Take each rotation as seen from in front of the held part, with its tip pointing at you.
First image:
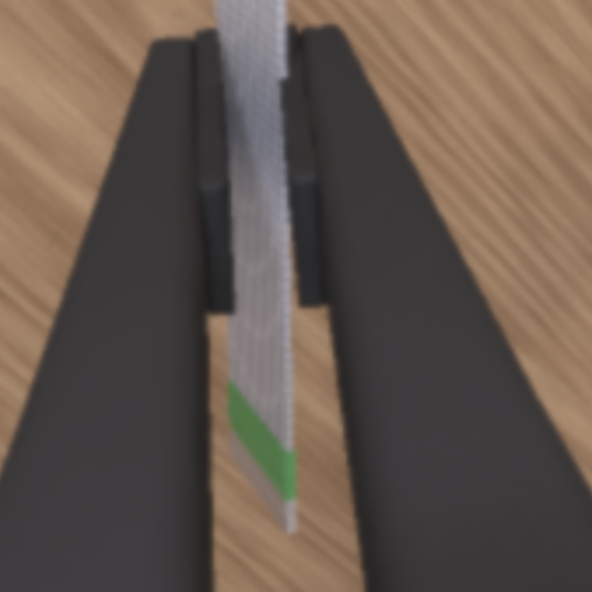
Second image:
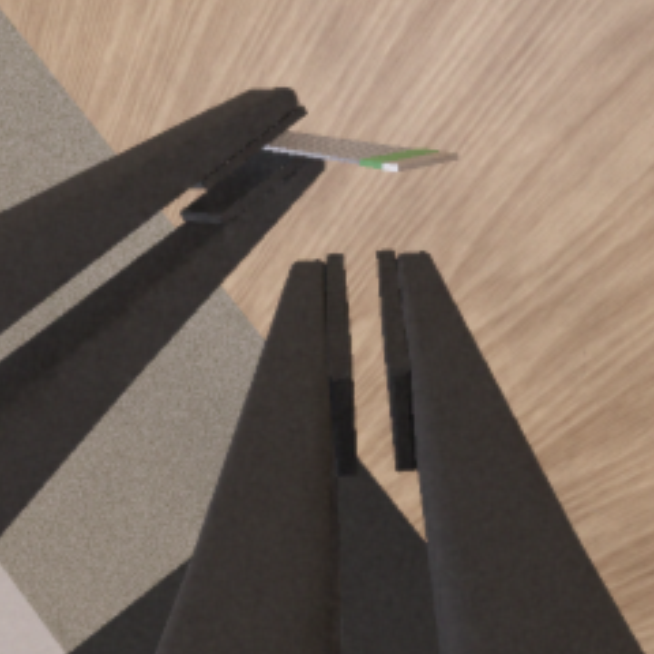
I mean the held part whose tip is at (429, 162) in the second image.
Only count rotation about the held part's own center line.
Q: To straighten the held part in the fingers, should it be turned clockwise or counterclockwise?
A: Counterclockwise
